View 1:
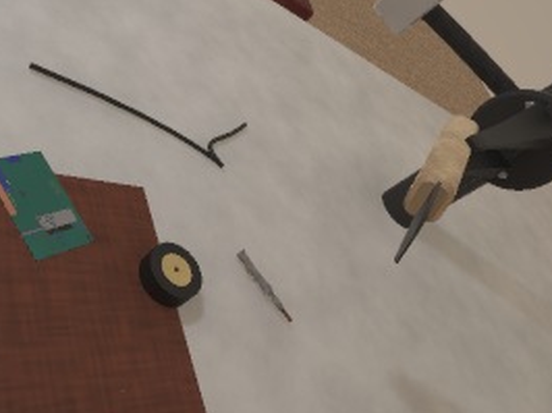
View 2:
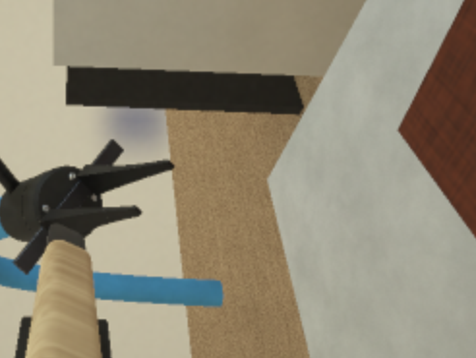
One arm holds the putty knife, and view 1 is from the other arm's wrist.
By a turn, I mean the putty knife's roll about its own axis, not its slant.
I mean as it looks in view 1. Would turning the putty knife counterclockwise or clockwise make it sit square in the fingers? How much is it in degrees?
Clockwise, 23°
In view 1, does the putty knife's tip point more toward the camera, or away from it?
Toward
